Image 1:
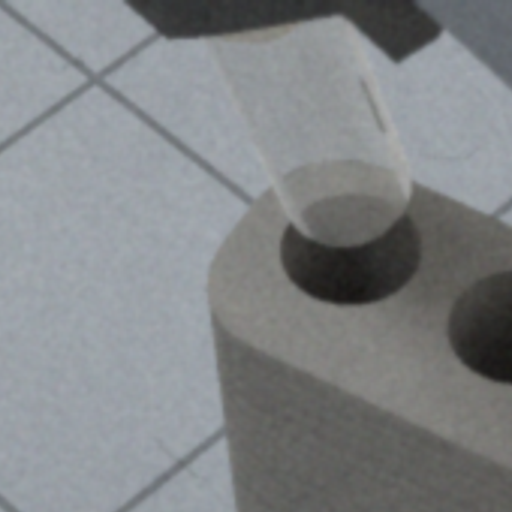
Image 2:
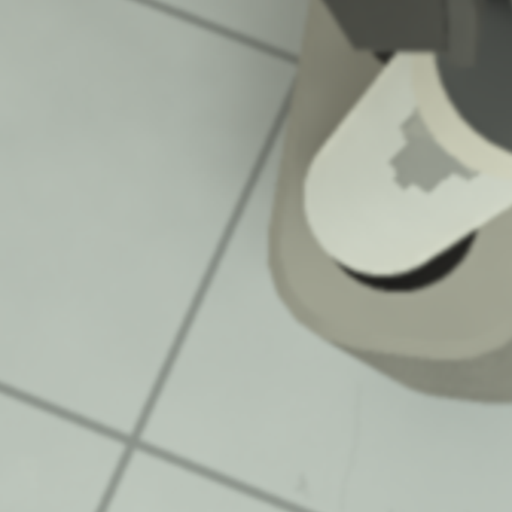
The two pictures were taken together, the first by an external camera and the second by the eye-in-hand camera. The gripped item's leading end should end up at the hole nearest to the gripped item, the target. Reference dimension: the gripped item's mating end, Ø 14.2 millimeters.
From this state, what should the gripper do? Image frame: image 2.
Tilt the gripped item's top 17.9 degrees to the left, pivoting on its tip. Move the gripped item 0.7 mm to the right. Then push it straight in.
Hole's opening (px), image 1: (351, 249)
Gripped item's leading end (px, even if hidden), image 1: (347, 188)
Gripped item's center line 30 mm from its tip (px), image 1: (295, 70)
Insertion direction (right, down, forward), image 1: [-0.05, 0.52, 0.85]
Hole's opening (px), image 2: (400, 213)
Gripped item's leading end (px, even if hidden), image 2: (379, 199)
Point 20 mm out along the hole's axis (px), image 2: (371, 176)
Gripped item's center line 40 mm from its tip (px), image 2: (478, 110)
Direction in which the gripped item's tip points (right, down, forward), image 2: [-0.32, 0.21, 0.92]
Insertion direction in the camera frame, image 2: [-0.01, 0.23, 0.97]
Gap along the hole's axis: 9.4 mm
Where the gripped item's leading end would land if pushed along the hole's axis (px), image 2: (392, 215)
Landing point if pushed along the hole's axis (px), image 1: (352, 243)
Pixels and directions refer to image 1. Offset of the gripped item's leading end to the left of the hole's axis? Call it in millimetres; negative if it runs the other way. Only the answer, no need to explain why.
-0.1
